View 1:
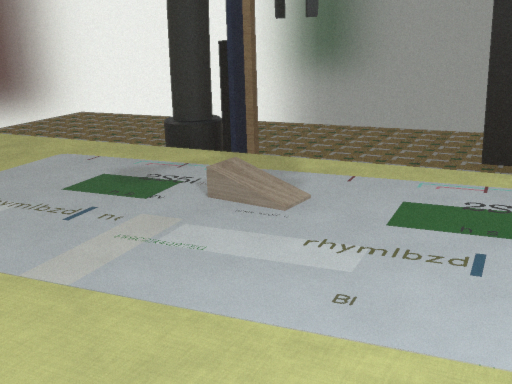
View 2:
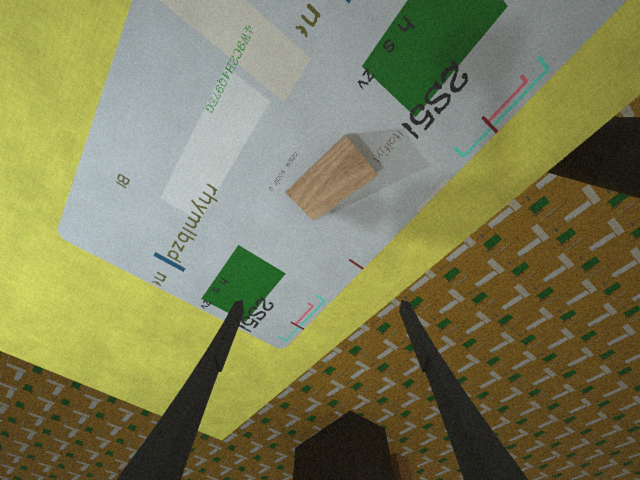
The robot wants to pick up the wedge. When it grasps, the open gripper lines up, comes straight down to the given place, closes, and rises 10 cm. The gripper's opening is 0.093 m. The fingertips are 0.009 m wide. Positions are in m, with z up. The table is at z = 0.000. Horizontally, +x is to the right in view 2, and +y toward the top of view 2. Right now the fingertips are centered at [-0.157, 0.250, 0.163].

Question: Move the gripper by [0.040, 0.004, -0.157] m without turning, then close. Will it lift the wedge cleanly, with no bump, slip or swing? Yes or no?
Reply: No
